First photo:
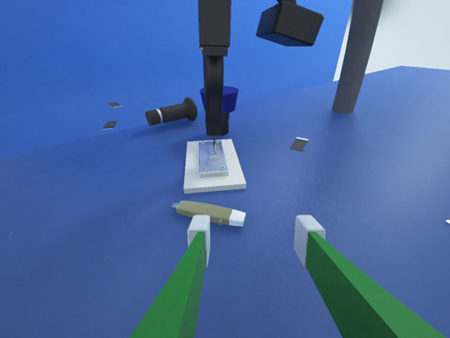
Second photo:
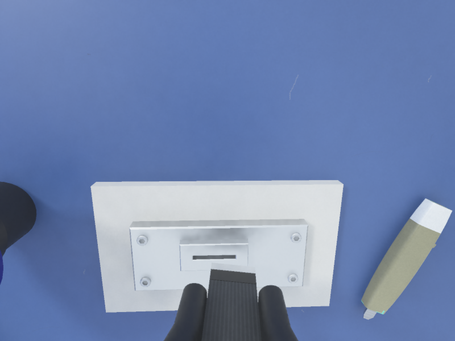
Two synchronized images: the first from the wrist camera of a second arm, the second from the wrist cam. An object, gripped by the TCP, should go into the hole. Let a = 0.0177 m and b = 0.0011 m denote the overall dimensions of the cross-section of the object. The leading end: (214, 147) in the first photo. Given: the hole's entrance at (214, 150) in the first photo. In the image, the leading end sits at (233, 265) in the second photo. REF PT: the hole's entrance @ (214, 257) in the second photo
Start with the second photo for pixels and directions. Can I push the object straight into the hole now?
No. Swing the object's tail end 5° right and 3° towards the camera, pivoting on its leading end. Twist it 5° counterclockwise, as seen from its tail end. Shift the object 7.7 mm left. Then push it straight in.
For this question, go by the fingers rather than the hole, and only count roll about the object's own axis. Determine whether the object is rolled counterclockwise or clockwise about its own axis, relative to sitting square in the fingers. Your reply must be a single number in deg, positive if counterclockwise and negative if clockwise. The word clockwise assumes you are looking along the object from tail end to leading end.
-5
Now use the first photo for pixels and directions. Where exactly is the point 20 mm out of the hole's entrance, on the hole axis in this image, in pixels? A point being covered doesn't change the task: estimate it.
(213, 135)
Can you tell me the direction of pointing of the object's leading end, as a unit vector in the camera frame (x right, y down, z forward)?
[0.08, 0.88, 0.48]
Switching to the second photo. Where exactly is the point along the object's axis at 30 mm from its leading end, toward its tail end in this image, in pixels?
(232, 326)
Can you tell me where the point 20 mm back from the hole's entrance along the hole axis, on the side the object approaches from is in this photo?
(214, 287)
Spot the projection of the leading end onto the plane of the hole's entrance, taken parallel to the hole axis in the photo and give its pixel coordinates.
(232, 255)
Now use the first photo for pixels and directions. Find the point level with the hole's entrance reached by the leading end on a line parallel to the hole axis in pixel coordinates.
(215, 153)
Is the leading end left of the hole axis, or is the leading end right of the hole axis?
Right
